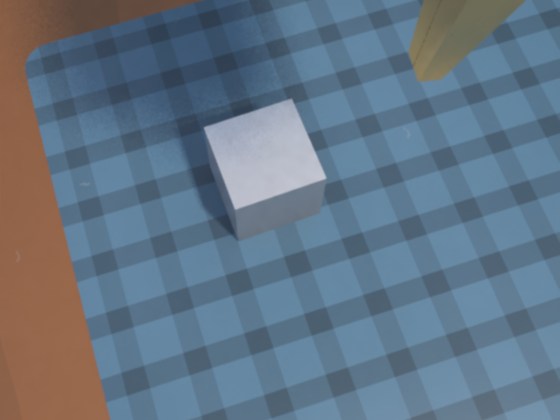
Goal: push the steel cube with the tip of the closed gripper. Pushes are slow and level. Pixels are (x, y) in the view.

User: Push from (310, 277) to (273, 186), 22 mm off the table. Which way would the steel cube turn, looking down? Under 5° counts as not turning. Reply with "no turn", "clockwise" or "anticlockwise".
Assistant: no turn
